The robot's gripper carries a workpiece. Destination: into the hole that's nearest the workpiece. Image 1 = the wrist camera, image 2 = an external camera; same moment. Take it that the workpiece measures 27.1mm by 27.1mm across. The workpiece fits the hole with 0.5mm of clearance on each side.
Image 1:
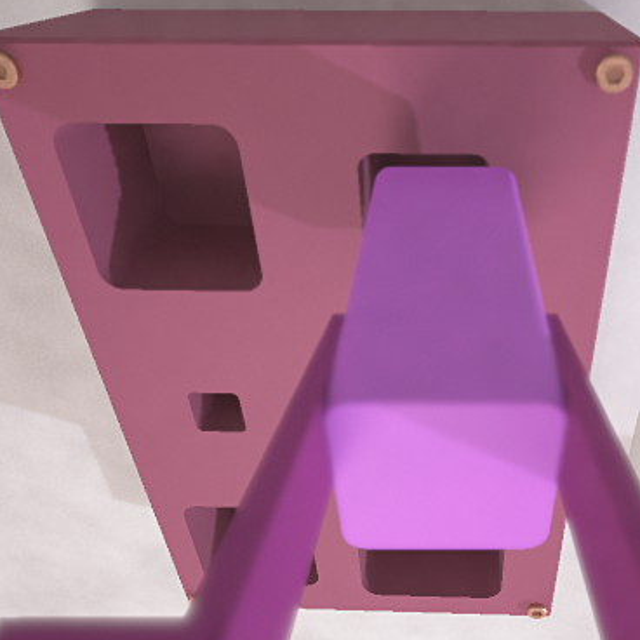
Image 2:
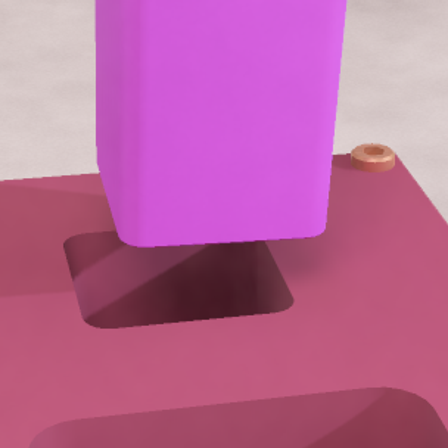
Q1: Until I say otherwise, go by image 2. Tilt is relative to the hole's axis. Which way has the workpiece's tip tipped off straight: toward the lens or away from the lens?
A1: Away from the lens, by 3°.
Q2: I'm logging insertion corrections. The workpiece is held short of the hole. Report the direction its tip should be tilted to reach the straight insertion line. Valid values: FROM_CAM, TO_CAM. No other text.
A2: TO_CAM
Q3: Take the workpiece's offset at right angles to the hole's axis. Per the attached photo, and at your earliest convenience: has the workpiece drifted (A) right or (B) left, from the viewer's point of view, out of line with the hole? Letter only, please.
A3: A
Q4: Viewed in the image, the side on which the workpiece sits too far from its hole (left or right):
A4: Right
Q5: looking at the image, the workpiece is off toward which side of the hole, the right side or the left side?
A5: the right side
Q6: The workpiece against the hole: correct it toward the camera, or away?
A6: toward the camera
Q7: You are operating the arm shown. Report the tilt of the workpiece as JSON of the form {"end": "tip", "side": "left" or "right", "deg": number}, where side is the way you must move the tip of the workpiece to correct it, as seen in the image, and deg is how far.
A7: {"end": "tip", "side": "right", "deg": 2}
